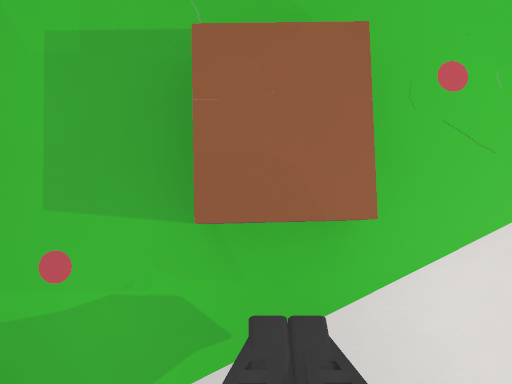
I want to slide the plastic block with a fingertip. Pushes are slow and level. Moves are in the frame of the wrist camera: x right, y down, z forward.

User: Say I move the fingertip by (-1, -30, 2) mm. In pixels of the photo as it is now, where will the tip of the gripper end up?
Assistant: (283, 201)

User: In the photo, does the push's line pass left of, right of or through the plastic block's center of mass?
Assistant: Through it

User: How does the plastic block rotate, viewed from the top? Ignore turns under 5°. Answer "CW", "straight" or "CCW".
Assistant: straight

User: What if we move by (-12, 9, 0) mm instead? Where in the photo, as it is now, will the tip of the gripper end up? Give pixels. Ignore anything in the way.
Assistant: (234, 371)

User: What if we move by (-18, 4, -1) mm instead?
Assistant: (208, 352)
